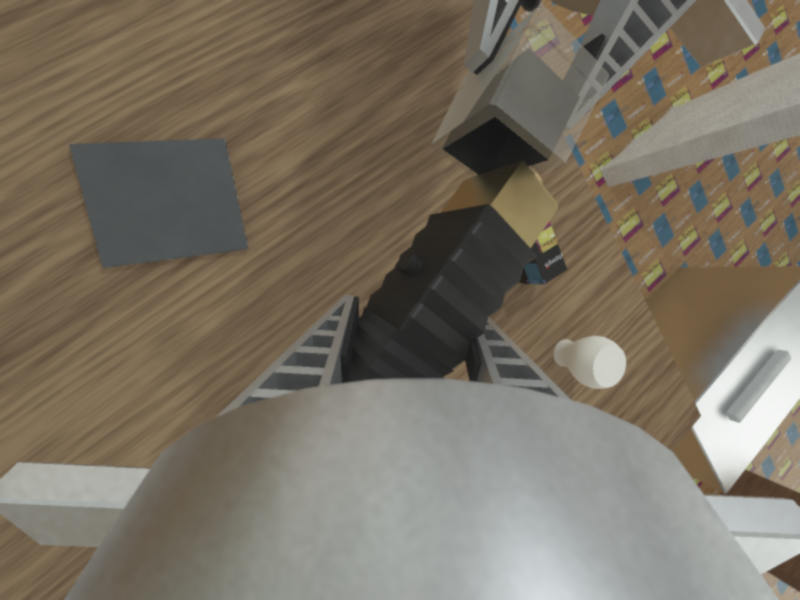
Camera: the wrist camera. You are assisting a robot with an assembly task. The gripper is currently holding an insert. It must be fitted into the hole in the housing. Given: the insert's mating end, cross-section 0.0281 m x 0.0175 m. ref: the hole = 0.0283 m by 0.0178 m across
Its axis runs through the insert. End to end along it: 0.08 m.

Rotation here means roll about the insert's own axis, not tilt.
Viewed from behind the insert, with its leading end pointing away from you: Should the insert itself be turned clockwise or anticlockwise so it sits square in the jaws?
anticlockwise
